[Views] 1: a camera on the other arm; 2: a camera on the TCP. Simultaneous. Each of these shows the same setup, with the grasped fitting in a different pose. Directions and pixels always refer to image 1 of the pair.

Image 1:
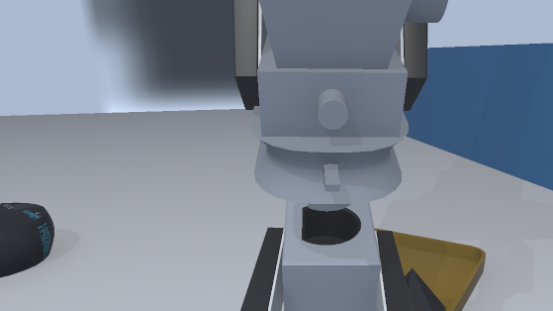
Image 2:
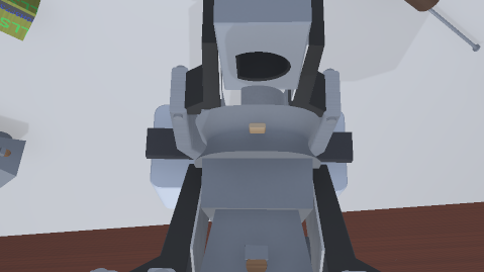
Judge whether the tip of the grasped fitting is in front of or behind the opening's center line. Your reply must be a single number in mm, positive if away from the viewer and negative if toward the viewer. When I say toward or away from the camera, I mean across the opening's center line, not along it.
0.0

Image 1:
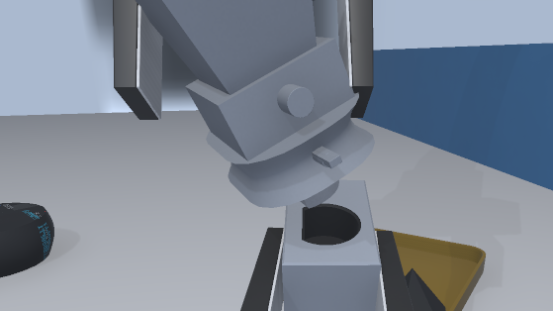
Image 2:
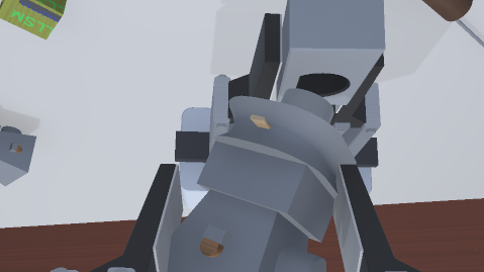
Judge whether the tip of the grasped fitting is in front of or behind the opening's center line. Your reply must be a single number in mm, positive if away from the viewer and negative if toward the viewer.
5.8
